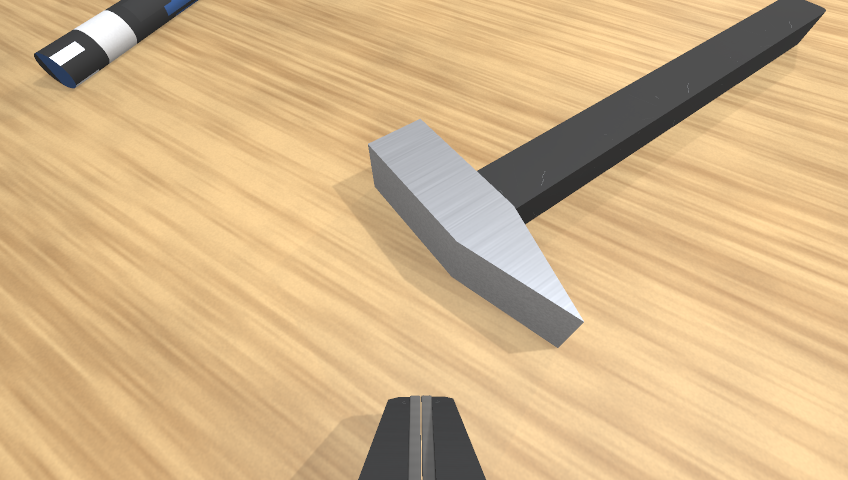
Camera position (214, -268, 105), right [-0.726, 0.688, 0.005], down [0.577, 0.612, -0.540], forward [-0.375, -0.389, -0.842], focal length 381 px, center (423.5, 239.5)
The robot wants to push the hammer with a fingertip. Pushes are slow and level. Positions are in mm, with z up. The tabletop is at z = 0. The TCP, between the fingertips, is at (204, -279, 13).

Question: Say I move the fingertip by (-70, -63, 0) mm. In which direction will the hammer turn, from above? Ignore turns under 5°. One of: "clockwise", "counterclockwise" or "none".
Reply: clockwise
